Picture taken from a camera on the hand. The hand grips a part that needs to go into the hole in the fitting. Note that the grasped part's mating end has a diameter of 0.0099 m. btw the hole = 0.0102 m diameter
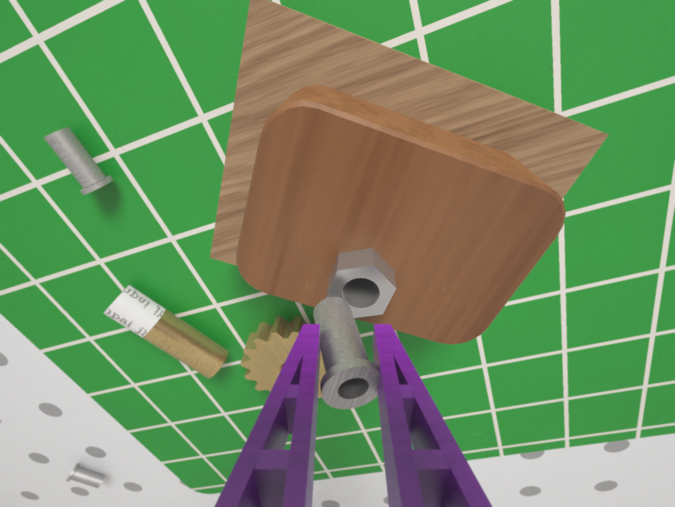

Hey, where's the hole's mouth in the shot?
(360, 293)
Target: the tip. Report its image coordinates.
(331, 311)
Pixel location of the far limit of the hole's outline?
(359, 307)
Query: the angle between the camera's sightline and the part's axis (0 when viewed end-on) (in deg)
42.3
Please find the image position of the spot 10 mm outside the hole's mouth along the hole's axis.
(360, 318)
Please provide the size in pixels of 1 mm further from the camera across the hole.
2.9
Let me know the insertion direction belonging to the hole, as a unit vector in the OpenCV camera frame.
[0.05, -0.54, 0.84]
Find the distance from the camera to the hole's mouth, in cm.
9.8 cm
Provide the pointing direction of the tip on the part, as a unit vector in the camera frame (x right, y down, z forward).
[-0.20, -0.54, 0.82]
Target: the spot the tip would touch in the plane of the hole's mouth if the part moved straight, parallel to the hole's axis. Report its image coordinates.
(333, 299)
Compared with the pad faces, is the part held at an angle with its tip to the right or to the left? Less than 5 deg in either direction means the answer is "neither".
left
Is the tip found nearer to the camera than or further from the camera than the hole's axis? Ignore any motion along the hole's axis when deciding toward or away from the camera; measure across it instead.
further
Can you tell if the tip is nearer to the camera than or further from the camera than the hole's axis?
further
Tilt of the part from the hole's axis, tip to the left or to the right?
left
